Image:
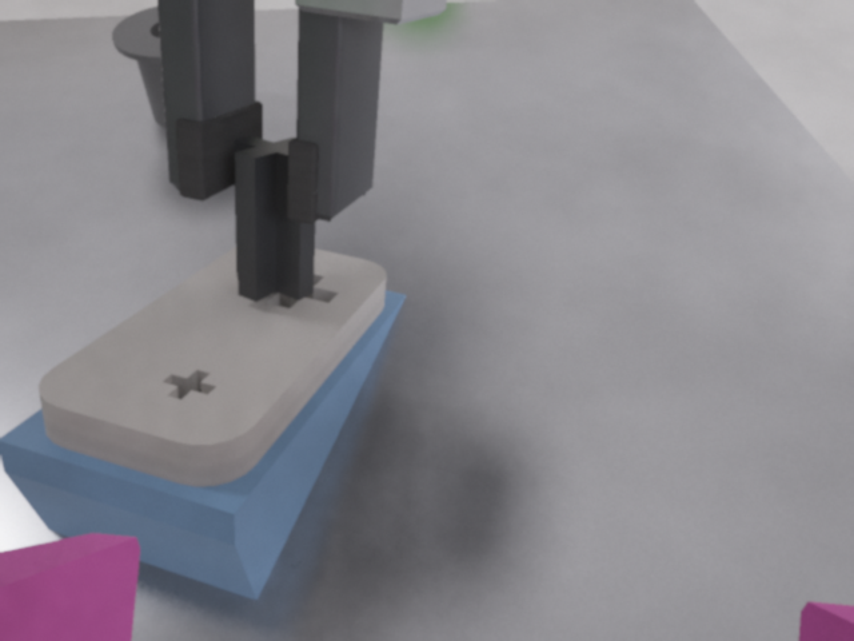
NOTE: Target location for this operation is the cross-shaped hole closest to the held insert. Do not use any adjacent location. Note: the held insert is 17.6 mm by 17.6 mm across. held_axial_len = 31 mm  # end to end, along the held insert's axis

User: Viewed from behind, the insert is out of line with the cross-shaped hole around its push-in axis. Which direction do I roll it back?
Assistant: Counterclockwise
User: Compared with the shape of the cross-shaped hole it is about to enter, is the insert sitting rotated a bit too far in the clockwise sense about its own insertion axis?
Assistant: Yes
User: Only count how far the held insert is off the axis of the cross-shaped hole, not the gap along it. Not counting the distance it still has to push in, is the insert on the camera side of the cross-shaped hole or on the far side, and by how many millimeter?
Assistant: On the camera side, 2.4 mm.
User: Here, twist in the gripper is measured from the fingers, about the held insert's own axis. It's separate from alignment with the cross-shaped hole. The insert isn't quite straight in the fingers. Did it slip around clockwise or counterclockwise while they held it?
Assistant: It slipped around clockwise, 12.9 degrees.
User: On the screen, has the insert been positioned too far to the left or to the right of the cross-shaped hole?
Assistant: It has been positioned too far to the left.
